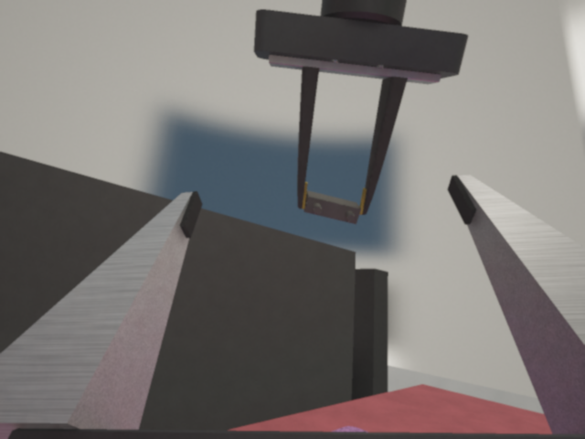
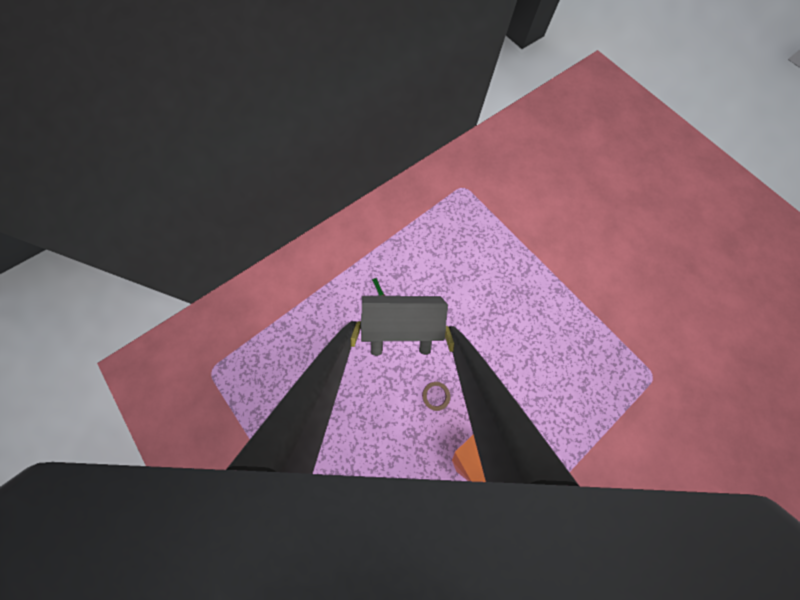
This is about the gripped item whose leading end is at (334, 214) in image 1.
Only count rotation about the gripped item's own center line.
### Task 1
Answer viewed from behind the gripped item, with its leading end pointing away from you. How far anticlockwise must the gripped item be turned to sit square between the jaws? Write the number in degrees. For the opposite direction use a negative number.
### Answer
-8

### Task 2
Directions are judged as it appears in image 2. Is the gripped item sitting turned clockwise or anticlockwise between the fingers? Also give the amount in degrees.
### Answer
8° anticlockwise

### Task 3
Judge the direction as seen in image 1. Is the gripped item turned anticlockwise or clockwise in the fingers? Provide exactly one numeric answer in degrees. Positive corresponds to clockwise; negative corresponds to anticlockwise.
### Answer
8

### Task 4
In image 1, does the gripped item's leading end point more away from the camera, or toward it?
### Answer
Toward

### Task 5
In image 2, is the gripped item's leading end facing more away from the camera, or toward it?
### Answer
Away
